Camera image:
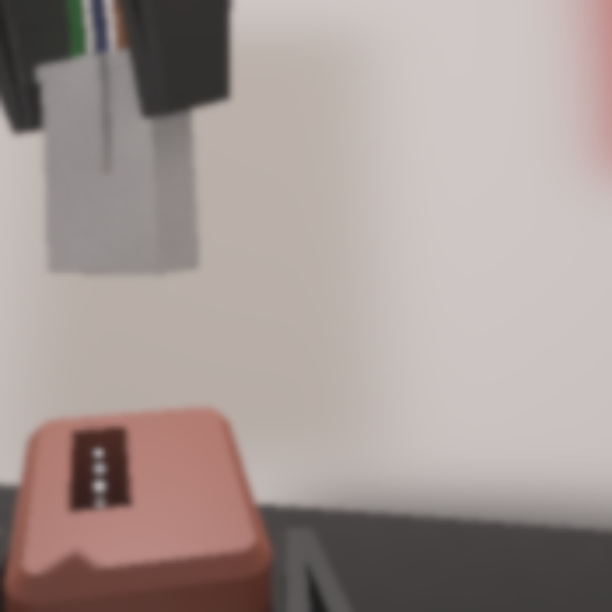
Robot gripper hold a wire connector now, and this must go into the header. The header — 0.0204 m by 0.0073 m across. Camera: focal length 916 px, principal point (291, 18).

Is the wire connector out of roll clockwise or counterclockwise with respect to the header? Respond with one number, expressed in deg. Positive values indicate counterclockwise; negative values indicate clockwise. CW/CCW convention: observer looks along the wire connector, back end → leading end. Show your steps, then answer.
Across its leading end, its midline runs from (99, 274) to (141, 267)
Matched to the header, that would run from (93, 273) to (149, 268)
So it's rolled about 41° counterclockwise
Answer: +41
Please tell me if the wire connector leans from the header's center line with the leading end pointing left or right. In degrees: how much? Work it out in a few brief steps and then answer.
Leading end at (121, 270)
20 mm back along its center line: (115, 105)
If it were straight, that would be at (122, 105)
The difference has a component of 6.9 px left
At about 8.3 px/mm, that's 6.9 / 8.3 = 0.8 mm
Its back end leans asin(0.8 / 20) = 2° that way, so its leading end points right
Answer: right, 2°
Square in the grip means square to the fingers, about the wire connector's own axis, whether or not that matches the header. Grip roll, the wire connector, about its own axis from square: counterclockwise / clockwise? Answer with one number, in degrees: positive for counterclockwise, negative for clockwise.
+4
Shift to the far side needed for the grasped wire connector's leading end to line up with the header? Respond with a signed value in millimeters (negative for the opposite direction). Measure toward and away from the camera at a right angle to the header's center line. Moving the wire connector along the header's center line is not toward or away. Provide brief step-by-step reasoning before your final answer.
Leading end at (121, 270), header at (99, 465)
Gap along the axis ≈ 25.6 mm
Pushed straight in, it lands at (120, 479)
Its miss has a component of 16.5 px to the near side
Scale that way ≈ 4.1 px/mm
Offset = 16.5 / 4.1 = 4.0 mm
Answer: +4.0
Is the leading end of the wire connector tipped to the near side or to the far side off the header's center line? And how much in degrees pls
near side, 11°
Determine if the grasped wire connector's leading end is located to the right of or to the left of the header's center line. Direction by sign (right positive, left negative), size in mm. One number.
+2.5
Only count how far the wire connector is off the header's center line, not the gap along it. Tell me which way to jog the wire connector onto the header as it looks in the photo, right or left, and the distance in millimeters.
Left, 2.5 millimeters
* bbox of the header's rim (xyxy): [67, 425, 132, 513]
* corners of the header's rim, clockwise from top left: (71, 430), (126, 425), (132, 506), (67, 513)
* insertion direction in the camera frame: [-0.01, 1.00, 0.02]
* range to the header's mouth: 13.0 cm
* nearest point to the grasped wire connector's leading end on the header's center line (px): (100, 262)
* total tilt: 11°
